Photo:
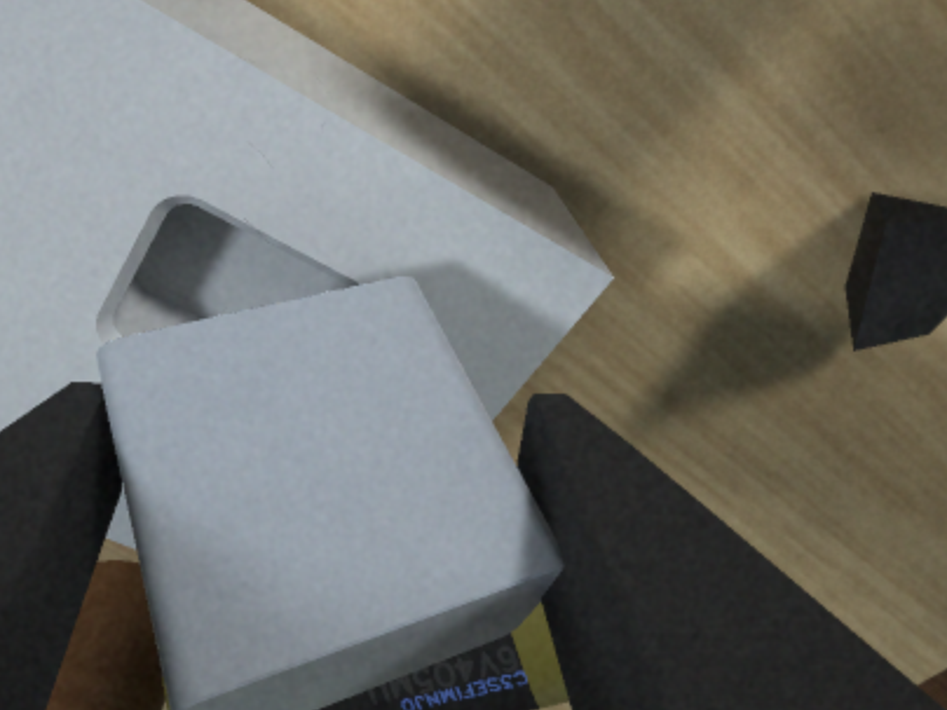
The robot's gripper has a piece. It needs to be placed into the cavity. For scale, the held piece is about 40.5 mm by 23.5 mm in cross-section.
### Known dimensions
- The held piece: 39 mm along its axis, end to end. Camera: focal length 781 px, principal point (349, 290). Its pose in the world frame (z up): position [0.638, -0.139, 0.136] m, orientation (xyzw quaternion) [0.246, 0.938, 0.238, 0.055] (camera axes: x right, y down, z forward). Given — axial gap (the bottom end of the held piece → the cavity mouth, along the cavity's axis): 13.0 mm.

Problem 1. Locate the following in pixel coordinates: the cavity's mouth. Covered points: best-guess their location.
(266, 335)
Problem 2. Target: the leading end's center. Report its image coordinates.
(263, 359)
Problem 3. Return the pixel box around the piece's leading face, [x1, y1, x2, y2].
[92, 270, 418, 444]
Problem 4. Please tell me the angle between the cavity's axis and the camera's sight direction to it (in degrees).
32 degrees
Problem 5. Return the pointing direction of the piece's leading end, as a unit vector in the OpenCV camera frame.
[-0.35, -0.74, 0.57]
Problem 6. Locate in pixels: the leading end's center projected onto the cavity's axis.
(259, 386)
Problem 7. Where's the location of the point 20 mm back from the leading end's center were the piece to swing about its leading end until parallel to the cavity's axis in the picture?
(248, 461)
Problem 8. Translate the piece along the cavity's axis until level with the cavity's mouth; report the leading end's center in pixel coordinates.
(271, 310)
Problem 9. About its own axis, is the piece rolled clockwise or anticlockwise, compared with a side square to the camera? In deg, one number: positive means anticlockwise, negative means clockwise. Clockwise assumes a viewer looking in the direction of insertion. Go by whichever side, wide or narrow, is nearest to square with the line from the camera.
-13
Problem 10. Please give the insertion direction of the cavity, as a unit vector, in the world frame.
[0.00, 0.00, -1.00]
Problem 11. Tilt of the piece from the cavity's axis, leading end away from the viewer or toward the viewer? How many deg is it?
toward, 20 degrees
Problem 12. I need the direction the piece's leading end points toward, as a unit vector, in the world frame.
[0.11, -0.50, -0.86]
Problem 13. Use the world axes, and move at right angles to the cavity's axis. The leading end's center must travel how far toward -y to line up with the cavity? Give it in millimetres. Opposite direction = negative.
-3
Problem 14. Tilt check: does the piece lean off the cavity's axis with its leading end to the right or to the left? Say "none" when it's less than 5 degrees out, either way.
left
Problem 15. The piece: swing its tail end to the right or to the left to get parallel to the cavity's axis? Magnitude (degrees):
left, 24 degrees
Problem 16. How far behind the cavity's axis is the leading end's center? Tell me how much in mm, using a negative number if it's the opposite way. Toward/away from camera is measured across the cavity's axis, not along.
-4
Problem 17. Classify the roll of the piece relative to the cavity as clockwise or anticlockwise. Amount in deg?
anticlockwise, 29 degrees
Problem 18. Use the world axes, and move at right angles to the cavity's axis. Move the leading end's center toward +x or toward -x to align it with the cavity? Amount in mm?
+x, 3 mm
